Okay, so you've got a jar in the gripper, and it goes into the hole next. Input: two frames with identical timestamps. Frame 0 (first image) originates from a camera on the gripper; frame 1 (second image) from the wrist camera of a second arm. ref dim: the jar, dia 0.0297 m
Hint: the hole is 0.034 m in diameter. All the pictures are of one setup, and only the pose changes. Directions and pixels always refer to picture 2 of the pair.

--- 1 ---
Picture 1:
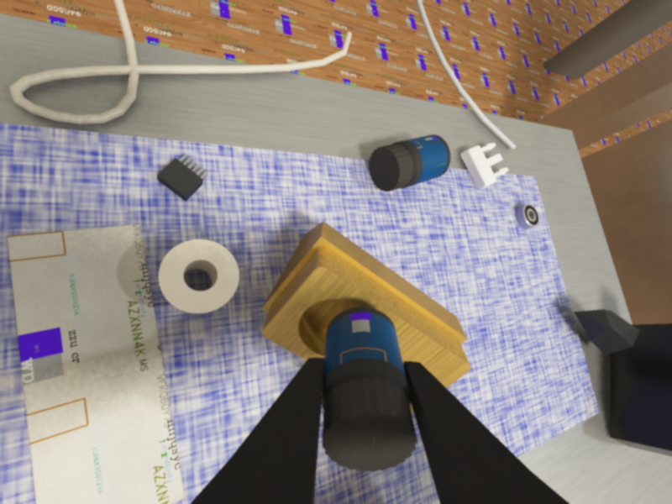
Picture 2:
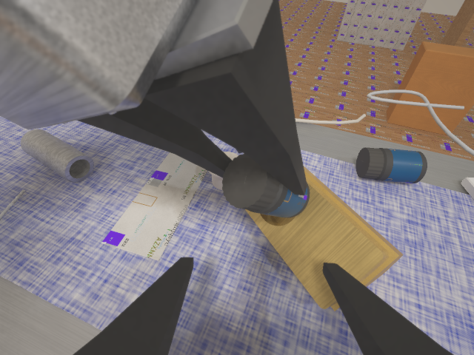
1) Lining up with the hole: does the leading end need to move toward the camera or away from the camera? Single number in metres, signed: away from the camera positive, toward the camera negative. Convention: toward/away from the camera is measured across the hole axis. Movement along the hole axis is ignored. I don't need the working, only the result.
0.010
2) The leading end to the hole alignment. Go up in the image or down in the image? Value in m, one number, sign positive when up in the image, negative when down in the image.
-0.006
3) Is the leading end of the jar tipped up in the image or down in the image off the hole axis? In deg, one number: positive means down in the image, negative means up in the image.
0

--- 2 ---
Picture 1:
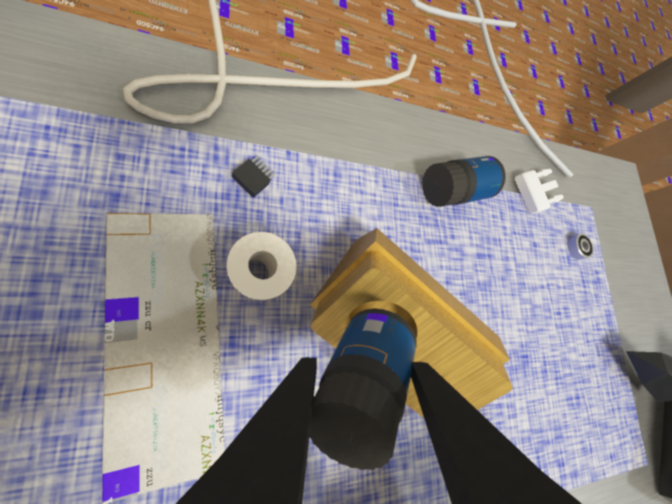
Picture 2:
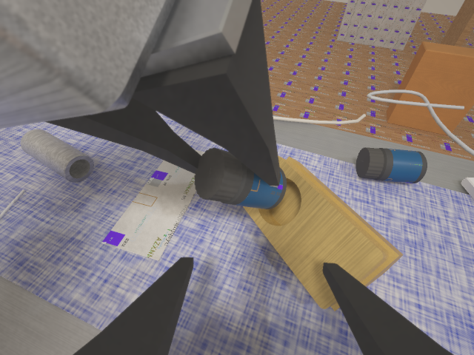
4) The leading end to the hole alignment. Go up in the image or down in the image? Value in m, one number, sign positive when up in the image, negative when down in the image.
-0.007
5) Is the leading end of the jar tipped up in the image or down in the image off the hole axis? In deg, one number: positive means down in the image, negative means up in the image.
-4

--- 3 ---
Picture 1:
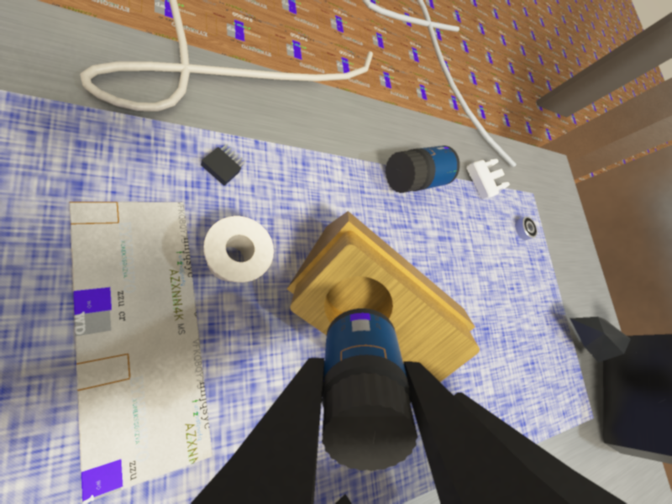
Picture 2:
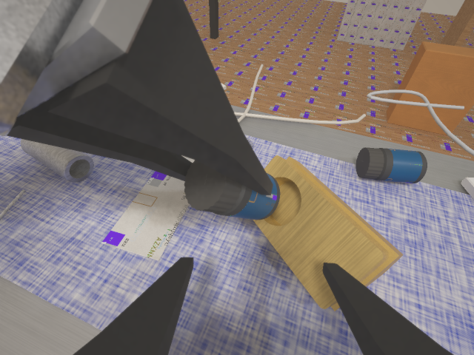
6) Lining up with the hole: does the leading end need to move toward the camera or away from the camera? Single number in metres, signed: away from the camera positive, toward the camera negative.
0.000
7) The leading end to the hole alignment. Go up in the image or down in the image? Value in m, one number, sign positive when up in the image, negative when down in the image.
0.000
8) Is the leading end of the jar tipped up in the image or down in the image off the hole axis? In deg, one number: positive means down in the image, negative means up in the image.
0

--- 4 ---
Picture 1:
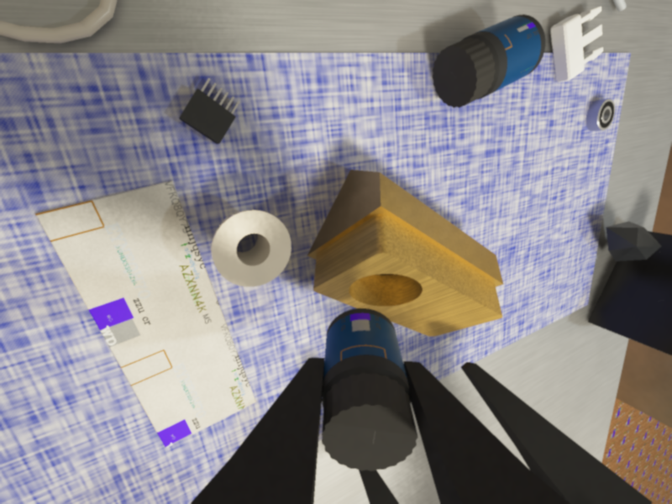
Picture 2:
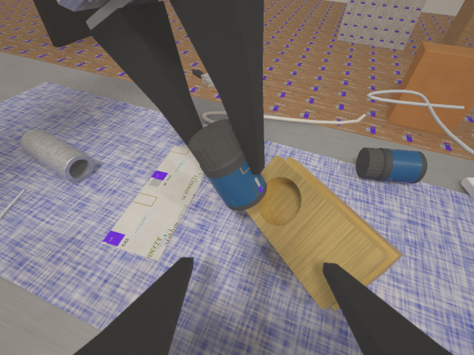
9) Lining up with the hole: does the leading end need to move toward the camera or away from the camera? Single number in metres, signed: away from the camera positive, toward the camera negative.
-0.011
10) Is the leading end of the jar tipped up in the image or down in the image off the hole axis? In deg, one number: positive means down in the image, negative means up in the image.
34

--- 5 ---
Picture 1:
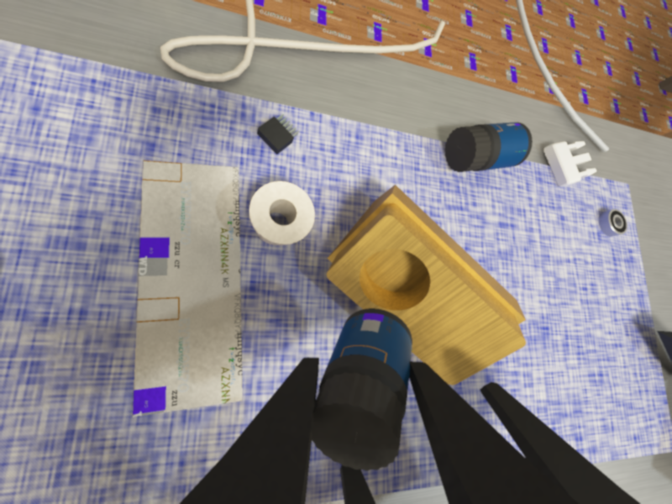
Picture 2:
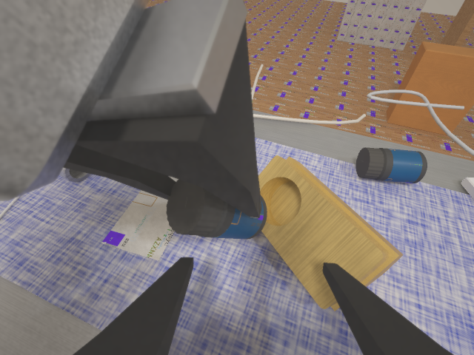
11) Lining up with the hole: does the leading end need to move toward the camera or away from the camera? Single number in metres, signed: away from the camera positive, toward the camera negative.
-0.003
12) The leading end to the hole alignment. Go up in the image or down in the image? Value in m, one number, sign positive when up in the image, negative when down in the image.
0.012
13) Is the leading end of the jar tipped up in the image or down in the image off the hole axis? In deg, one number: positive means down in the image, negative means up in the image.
0

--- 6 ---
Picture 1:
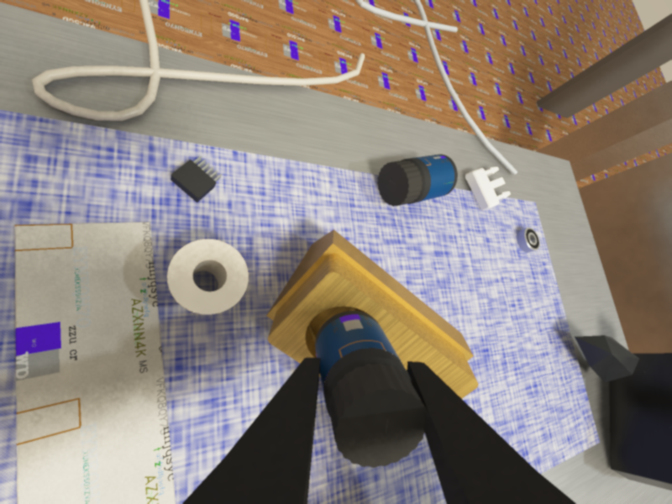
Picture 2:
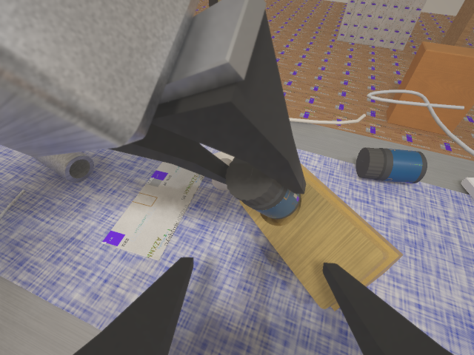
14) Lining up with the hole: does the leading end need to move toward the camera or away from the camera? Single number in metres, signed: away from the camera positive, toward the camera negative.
0.002
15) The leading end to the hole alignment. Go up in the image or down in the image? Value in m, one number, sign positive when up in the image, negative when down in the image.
-0.002
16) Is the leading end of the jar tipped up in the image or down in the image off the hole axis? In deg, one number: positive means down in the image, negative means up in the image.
9
